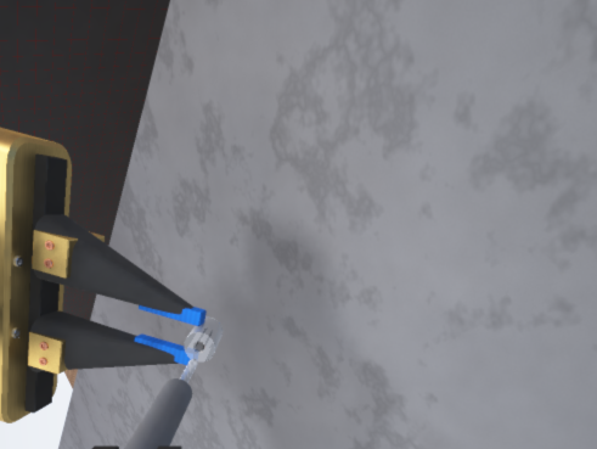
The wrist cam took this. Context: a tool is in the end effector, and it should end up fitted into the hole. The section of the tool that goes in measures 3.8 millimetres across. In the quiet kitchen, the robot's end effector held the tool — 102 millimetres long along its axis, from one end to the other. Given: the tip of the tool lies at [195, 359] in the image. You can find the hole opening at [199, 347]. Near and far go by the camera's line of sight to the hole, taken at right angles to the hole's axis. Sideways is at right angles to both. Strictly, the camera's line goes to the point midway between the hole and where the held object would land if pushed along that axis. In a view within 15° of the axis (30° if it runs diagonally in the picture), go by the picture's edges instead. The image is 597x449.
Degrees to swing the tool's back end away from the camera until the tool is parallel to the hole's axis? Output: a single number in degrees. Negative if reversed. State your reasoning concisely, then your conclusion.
If it were straight, the tool would be seen about 21° from end-on
It's seen about 21° from end-on
Its back end leans 21 - 21 = 0°
=> 0

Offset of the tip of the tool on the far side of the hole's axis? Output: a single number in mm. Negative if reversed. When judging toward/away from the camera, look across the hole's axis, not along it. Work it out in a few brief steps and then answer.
Leading end at [195, 359], hole at [199, 347]
Gap along the axis ≈ 11.0 mm
Pushed straight in, it lands at [199, 351]
Its miss has a component of 3.8 px away from the camera
Scale that way ≈ 2.03 px/mm
Offset = 3.8 / 2.03 = 1.9 mm
=> 1.9

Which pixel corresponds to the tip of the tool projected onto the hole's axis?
[195, 354]

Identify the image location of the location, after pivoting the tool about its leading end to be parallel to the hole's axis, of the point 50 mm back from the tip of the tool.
[171, 402]
